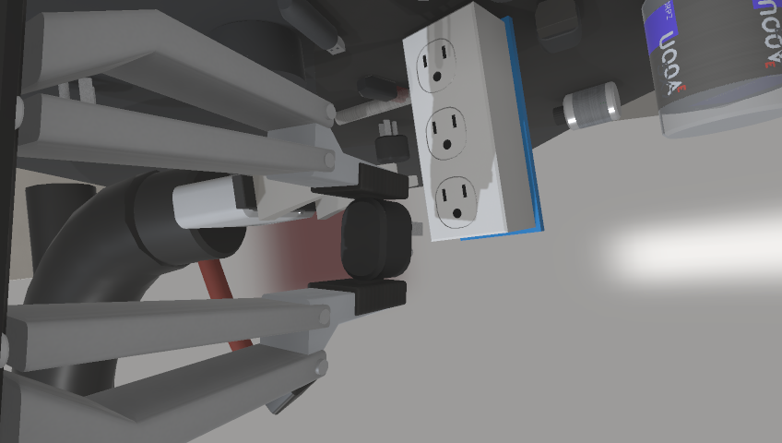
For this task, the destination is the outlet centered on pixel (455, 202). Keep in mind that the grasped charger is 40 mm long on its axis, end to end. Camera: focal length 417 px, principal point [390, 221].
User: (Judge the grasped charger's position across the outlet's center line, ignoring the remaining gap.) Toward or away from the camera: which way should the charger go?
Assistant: Toward the camera

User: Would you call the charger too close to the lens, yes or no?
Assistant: No

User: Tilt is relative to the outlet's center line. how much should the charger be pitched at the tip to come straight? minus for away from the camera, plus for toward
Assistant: +8.8°

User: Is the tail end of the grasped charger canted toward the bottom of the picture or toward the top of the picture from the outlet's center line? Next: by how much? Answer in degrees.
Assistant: 5.6 degrees up

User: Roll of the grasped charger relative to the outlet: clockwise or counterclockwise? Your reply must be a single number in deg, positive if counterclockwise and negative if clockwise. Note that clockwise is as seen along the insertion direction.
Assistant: -7.3

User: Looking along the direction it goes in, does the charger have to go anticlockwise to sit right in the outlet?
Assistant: Yes

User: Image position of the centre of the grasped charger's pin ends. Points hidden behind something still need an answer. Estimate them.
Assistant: [409, 239]

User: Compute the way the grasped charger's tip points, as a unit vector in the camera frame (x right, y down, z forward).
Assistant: [0.53, 0.05, 0.85]

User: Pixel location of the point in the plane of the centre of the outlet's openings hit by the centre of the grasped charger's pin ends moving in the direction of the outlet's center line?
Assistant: [449, 233]

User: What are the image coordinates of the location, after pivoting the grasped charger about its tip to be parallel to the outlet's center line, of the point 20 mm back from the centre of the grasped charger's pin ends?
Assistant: [382, 244]
